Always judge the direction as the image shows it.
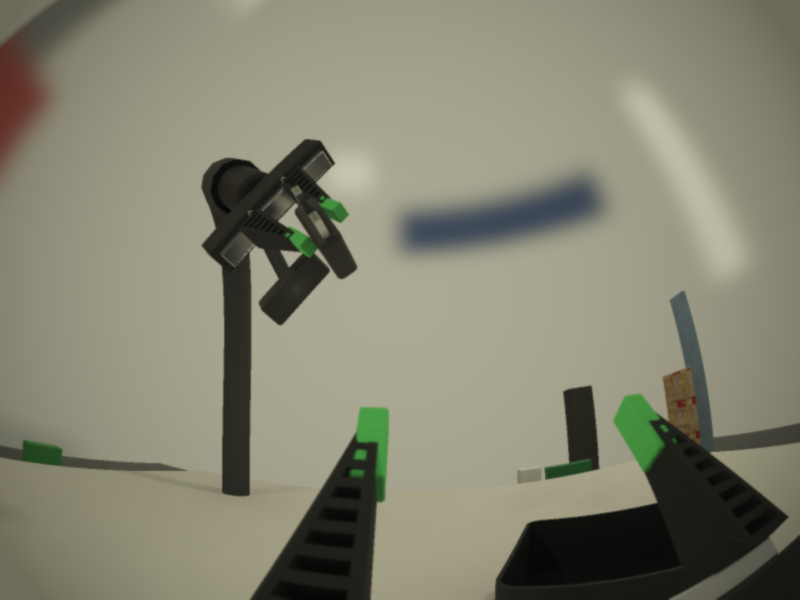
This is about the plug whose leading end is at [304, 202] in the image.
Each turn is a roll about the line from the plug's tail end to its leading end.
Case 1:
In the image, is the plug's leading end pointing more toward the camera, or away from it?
toward
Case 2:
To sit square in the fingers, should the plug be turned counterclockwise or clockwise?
counterclockwise
